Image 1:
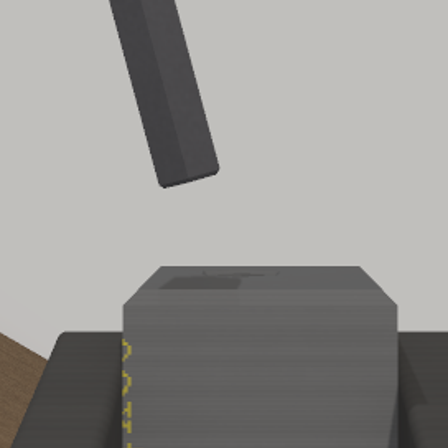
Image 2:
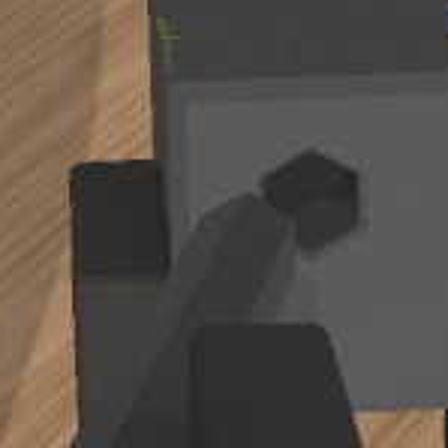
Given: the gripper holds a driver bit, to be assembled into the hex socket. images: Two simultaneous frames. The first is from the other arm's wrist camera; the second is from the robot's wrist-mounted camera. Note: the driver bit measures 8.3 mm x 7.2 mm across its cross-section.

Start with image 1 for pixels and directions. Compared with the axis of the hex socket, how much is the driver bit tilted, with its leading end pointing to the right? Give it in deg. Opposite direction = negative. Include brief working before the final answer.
Leading end at (191, 180)
20 mm back along its center line: (145, 13)
If it were straight, that would be at (191, 8)
The difference has a component of 44.9 px to the left
At about 8.64 px/mm, that's 44.9 / 8.64 = 5.2 mm
Its tail end leans asin(5.2 / 20) = 15° that way, so its leading end points to the right
Final answer: 15
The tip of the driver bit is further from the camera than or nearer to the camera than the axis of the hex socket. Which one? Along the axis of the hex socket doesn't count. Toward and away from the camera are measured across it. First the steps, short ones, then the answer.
Image 1: leading end at (191, 180), hex socket at (241, 272)
Image 2: leading end at (250, 240), hex socket at (311, 203)
Let g be the gap along the axis, d the offset away from image 1's camera, and s the offset to the right in image 1
s ≈ -5.8 mm
In image 1 it looks 10.6 mm out along the axis: 1.0 g + 0.09 d = 10.6
In image 2 it looks 1.2 mm out along the axis: 0.34 g - 0.91 d + 0.24 s = 1.2
Solving: g = 10.5 mm, d = 1.1 mm
Final answer: Further
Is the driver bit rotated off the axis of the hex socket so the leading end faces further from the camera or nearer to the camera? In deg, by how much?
Further, 1°
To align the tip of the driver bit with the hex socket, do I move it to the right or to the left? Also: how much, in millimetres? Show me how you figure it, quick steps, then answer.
Leading end at (191, 180), hex socket at (241, 272)
Gap along the axis ≈ 10.5 mm
Pushed straight in, it lands at (191, 271)
Its miss has a component of 50.0 px to the left
Scale that way ≈ 8.63 px/mm
Offset = 50.0 / 8.63 = 5.8 mm
Final answer: Right, 5.8 mm
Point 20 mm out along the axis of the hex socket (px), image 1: (241, 98)
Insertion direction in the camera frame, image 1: [0.00, 1.00, 0.00]
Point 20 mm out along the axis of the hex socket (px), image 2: (341, 292)
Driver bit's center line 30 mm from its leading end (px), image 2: (164, 411)
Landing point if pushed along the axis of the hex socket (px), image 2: (239, 196)
